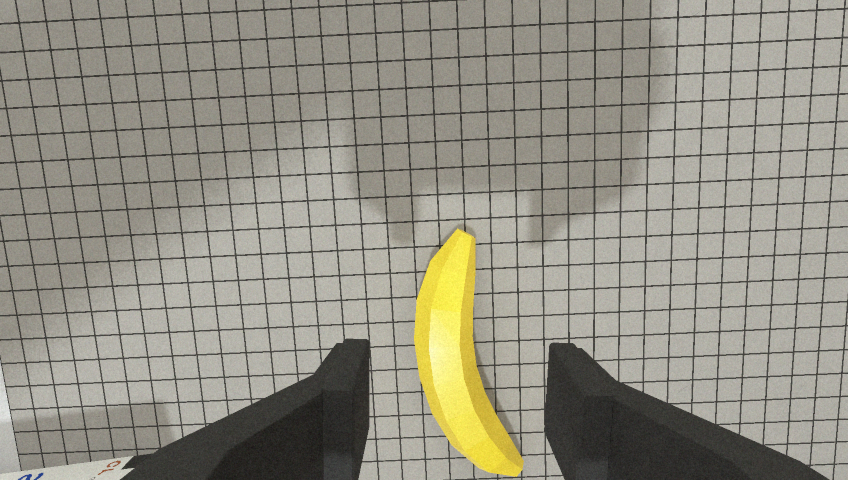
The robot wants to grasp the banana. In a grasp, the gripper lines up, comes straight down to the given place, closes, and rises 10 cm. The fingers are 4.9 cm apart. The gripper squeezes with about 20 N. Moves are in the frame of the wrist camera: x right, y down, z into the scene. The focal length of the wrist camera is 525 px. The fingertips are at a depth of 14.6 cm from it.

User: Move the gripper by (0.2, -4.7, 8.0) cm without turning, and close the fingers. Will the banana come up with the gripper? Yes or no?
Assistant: No
